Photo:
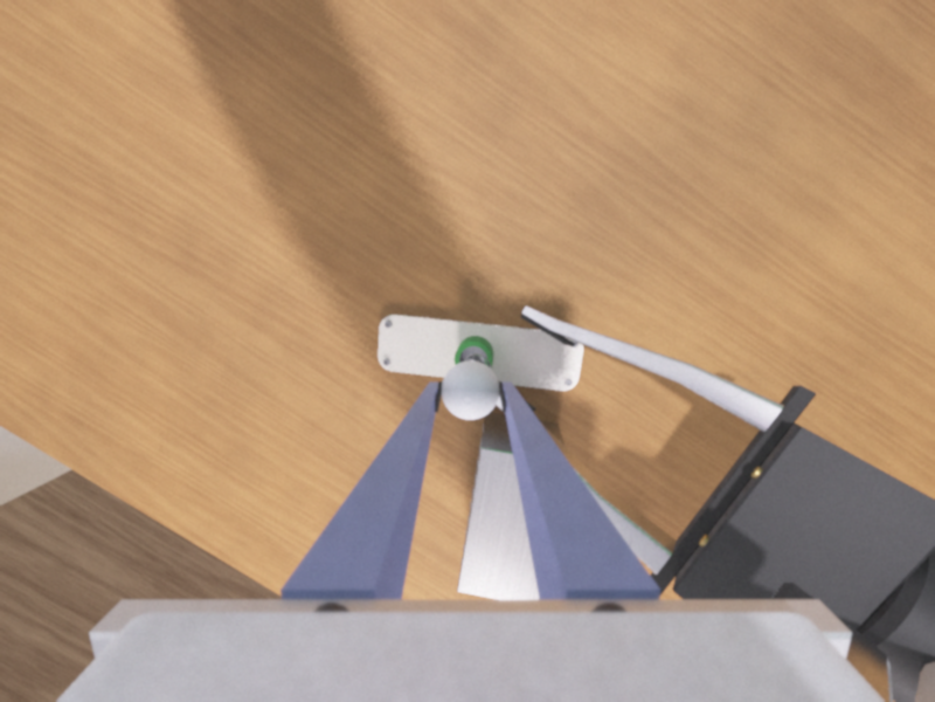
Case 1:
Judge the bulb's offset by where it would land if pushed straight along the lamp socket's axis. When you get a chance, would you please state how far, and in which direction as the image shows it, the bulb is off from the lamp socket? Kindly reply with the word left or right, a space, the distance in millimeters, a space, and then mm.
right 3.7 mm

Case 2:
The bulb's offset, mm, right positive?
3.7 mm

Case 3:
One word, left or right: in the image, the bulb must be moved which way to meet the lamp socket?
left

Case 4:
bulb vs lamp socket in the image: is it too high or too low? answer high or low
high

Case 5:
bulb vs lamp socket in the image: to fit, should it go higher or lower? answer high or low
low

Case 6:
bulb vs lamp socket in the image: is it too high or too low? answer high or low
high

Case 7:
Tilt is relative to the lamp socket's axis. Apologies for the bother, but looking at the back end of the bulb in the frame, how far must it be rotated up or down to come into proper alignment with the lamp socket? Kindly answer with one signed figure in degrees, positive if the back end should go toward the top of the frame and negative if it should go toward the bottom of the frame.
+3°
